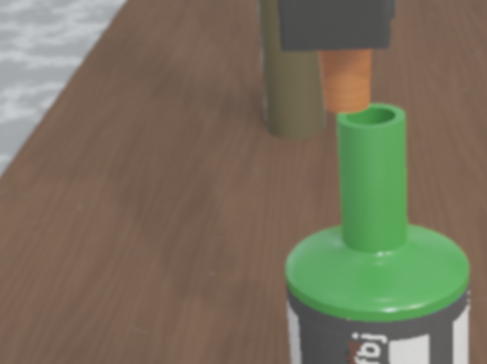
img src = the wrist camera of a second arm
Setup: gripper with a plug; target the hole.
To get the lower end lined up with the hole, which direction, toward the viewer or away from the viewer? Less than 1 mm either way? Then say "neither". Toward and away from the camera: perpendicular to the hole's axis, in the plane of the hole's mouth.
Away

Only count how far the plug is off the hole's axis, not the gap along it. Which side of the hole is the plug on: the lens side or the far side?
the lens side

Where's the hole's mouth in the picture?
(370, 115)

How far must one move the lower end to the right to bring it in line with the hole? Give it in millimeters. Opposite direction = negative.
5.8

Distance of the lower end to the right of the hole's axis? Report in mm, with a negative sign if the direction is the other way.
-5.8

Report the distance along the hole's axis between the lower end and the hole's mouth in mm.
14.9 mm

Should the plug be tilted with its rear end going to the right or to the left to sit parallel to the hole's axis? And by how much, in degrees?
0 degrees

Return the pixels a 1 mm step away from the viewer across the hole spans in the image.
1.4

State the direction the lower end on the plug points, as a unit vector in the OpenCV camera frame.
[0.12, 0.91, 0.38]

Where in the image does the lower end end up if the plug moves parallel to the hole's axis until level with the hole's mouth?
(348, 162)

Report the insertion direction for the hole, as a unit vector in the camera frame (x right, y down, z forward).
[0.12, 0.91, 0.38]

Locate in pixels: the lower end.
(346, 105)

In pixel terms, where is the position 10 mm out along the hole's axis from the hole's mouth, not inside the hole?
(369, 80)

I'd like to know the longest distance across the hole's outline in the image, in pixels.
50 px

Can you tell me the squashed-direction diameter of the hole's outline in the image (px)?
18 px

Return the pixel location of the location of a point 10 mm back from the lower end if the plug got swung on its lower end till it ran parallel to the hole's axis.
(345, 65)
